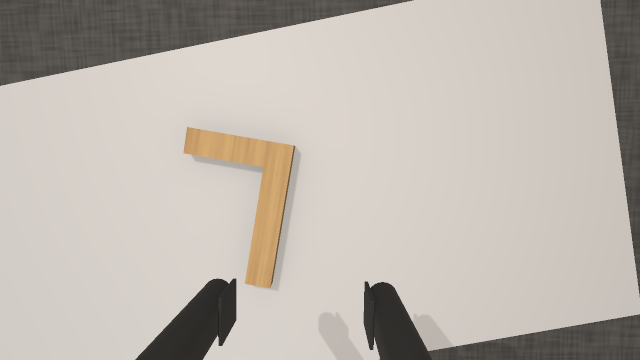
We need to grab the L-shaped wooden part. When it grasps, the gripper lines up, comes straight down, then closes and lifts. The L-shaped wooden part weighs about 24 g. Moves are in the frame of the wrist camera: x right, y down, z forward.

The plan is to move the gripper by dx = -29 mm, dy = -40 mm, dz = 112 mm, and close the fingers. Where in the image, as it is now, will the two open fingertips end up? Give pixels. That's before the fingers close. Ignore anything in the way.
(235, 195) and (306, 196)

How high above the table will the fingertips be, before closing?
3 mm

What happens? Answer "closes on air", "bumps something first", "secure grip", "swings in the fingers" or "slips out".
secure grip

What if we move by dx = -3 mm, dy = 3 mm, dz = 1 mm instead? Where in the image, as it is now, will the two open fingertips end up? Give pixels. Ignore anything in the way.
(230, 303) and (356, 306)

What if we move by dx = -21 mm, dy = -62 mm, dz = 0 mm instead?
(188, 155) and (315, 156)
